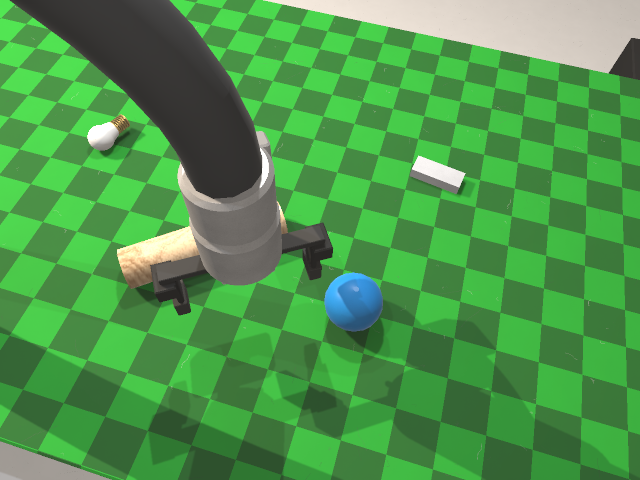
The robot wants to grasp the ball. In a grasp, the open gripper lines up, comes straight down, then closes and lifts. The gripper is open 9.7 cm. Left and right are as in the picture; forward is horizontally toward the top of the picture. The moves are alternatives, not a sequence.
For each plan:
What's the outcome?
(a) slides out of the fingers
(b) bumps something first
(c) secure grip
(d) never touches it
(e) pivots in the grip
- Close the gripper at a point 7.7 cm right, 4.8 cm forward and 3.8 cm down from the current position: d
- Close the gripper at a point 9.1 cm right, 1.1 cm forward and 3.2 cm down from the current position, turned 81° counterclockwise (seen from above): a
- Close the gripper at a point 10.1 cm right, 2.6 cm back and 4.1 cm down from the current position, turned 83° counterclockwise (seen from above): b
